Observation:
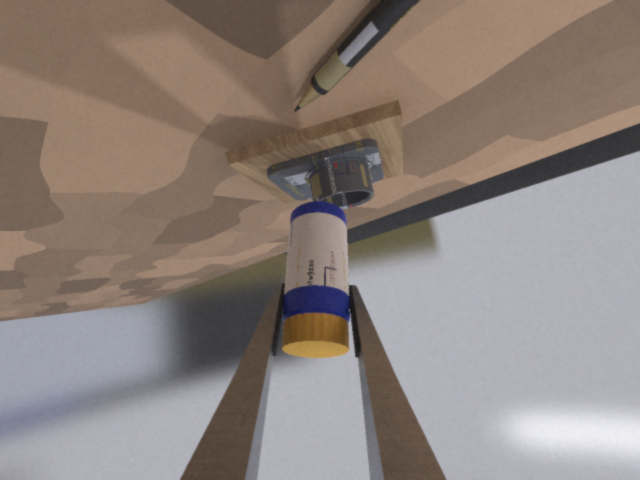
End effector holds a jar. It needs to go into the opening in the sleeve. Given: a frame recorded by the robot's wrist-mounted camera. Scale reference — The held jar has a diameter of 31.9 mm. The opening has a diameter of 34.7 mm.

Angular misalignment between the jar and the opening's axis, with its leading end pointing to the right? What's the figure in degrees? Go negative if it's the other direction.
8
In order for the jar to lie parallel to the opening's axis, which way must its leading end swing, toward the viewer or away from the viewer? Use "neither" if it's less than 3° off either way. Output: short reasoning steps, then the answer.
If it were straight, the jar would be seen about 76° from end-on
It's seen about 53° from end-on
Its rear end leans 76 - 53 = 23° toward the viewer, so its leading end points away from the viewer
Final answer: toward
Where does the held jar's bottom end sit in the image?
(318, 216)
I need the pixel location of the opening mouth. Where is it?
(344, 201)
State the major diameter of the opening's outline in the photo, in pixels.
52 px
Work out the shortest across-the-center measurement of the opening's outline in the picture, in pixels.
14 px
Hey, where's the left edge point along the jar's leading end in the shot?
(294, 218)
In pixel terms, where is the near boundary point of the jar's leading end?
(315, 201)
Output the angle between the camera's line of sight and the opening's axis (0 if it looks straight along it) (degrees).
74°
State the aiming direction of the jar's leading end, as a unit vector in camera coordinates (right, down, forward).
[0.01, -0.84, 0.54]
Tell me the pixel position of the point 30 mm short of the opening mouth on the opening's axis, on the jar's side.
(352, 245)
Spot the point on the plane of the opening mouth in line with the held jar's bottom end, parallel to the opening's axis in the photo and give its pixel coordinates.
(314, 193)
